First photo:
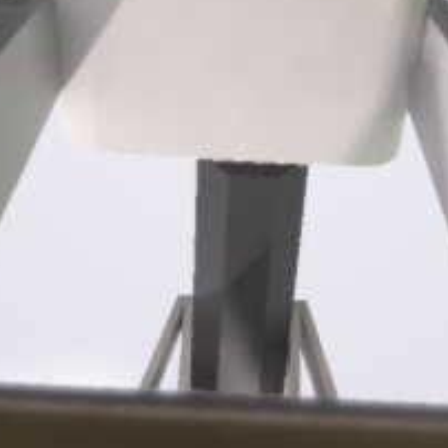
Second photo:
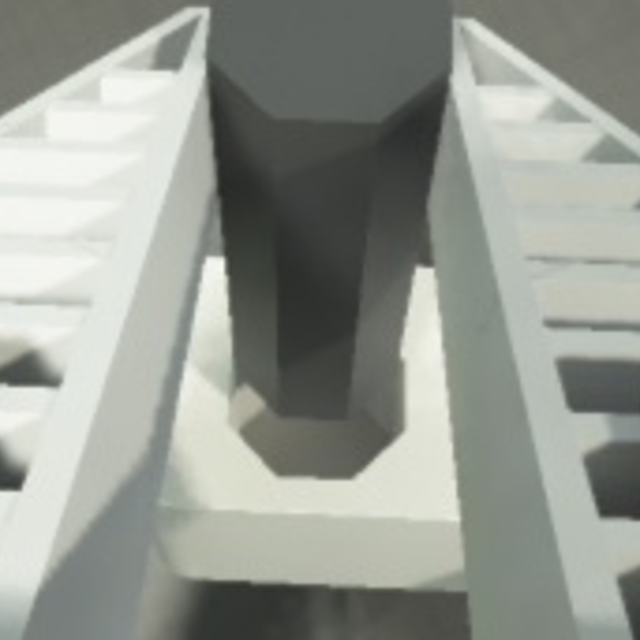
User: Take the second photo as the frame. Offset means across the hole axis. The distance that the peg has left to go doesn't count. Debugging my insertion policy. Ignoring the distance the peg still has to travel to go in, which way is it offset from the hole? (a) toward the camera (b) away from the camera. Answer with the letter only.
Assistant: b

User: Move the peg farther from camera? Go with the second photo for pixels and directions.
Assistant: No
